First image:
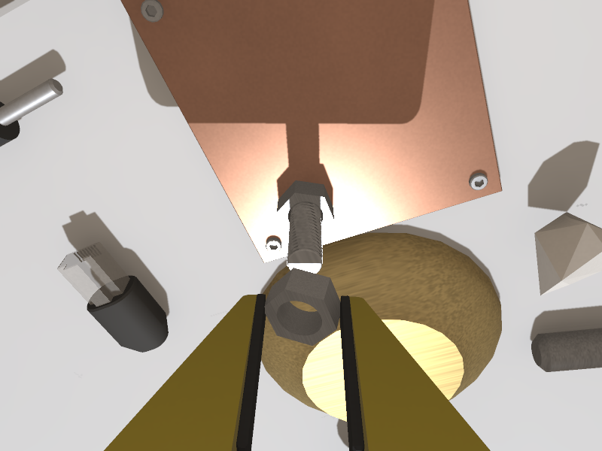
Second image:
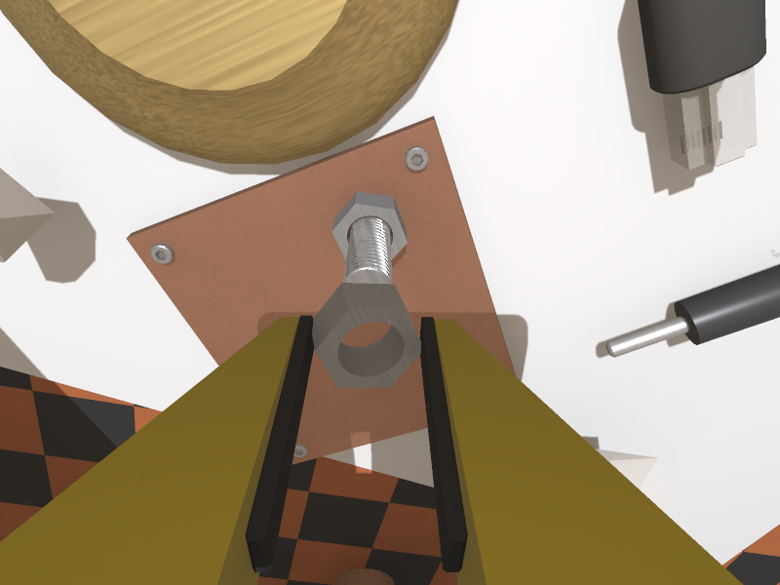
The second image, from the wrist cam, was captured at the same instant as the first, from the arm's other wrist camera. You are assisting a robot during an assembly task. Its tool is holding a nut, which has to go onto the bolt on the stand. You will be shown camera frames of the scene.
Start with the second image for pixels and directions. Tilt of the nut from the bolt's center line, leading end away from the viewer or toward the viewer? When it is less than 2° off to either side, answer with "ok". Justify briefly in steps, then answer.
Leading end at (361, 321)
10 mm back along its center line: (376, 365)
If it were straight, that would be at (359, 367)
The difference has a component of 1.3 px toward the viewer
At about 6.16 px/mm, that's 1.3 / 6.16 = 0.2 mm
Its rear end leans asin(0.2 / 10) = 1° that way, so its leading end points away from the viewer
Answer: ok
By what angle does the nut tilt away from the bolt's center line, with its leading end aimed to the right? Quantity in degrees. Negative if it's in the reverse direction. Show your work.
Leading end at (361, 321)
10 mm back along its center line: (376, 365)
If it were straight, that would be at (359, 367)
The difference has a component of 17.3 px to the right
At about 7.97 px/mm, that's 17.3 / 7.97 = 2.2 mm
Its rear end leans asin(2.2 / 10) = 13° that way, so its leading end points to the left
Answer: -13
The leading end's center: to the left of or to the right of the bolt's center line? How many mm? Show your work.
Leading end at (361, 321), bolt at (367, 289)
Gap along the axis ≈ 9.6 mm
Pushed straight on, it lands at (364, 286)
Its miss has a component of 3.6 px to the left
Scale that way ≈ 6.27 px/mm
Offset = 3.6 / 6.27 = 0.6 mm
Answer: Left, 0.6 mm
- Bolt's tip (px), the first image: (304, 264)
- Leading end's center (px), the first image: (307, 295)
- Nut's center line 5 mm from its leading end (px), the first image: (301, 312)
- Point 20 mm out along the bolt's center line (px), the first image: (303, 331)
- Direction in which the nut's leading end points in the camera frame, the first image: [0.23, -0.54, 0.81]
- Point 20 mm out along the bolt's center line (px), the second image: (363, 371)
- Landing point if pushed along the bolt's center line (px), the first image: (307, 265)
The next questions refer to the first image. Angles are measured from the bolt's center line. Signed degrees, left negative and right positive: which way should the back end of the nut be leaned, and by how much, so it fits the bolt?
+13°
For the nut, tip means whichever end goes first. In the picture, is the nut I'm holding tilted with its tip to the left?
No
